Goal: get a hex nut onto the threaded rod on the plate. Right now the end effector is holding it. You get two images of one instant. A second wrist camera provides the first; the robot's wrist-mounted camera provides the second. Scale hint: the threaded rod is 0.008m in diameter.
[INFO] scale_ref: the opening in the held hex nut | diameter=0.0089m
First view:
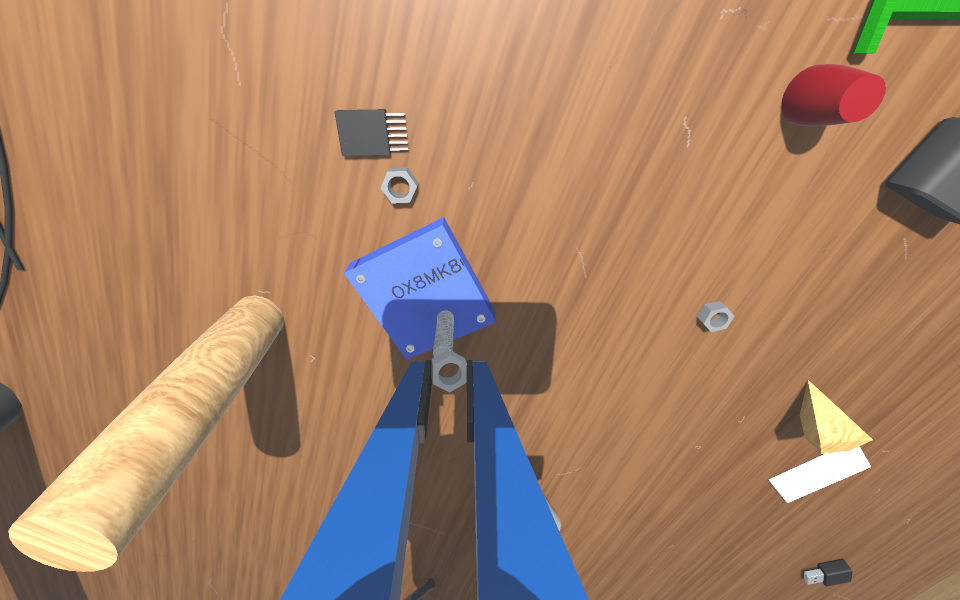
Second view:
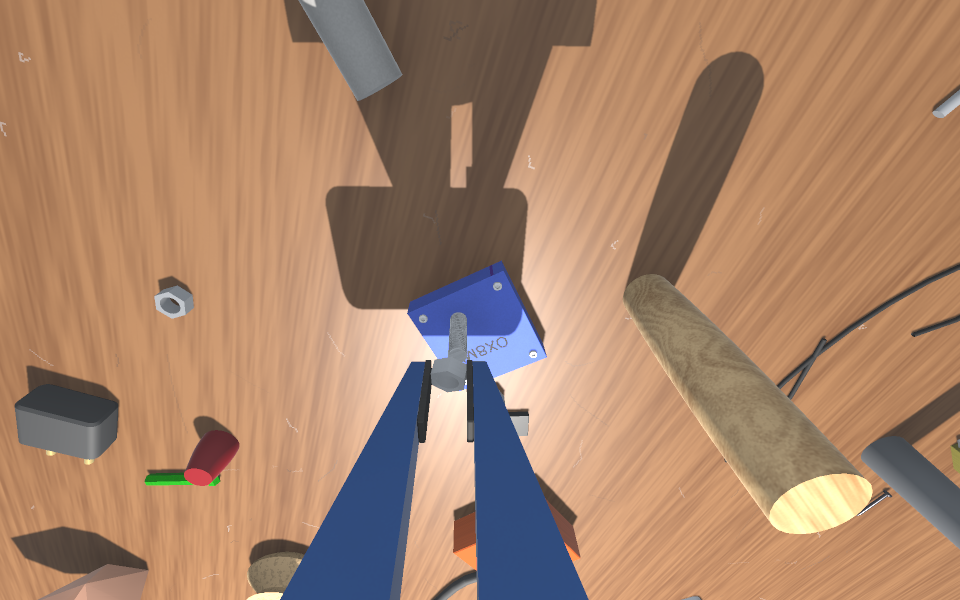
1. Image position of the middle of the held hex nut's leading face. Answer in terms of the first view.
x=447, y=367
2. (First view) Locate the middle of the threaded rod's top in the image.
x=442, y=354
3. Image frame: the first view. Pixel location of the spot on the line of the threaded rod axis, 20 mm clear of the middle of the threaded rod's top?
x=439, y=388
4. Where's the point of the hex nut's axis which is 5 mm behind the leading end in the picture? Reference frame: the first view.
x=449, y=372
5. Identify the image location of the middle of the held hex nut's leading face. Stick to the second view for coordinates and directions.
x=450, y=367
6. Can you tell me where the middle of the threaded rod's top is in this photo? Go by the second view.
x=457, y=356
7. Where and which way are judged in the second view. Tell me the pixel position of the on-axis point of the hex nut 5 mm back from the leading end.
x=448, y=378
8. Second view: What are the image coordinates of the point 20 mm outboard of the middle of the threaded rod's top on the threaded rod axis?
x=456, y=390
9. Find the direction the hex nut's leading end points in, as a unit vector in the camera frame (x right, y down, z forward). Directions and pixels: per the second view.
[0.15, -0.70, 0.70]
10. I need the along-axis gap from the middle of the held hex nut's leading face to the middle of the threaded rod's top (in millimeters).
7.5
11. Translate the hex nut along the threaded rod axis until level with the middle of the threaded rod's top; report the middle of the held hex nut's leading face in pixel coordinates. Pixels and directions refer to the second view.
x=451, y=355
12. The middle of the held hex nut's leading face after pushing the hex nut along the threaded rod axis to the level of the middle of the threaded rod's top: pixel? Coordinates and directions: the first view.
x=448, y=355
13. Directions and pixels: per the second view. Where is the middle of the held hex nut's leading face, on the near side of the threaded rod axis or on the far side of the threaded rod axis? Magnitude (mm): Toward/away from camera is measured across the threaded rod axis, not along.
0.3 mm to the near side
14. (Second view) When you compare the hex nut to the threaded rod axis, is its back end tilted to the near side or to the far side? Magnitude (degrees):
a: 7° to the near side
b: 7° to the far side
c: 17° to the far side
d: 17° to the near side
c
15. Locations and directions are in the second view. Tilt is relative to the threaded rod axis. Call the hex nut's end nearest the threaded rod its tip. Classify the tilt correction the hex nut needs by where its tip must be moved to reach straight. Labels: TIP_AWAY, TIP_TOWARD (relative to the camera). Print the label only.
TIP_AWAY
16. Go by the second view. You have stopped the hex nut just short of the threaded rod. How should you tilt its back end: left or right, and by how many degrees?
Right, 9°
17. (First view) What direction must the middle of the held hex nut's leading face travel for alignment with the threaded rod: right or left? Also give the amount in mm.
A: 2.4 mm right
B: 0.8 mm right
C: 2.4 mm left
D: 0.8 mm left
C
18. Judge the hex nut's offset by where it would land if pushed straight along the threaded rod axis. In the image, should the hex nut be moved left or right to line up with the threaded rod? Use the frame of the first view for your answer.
Left
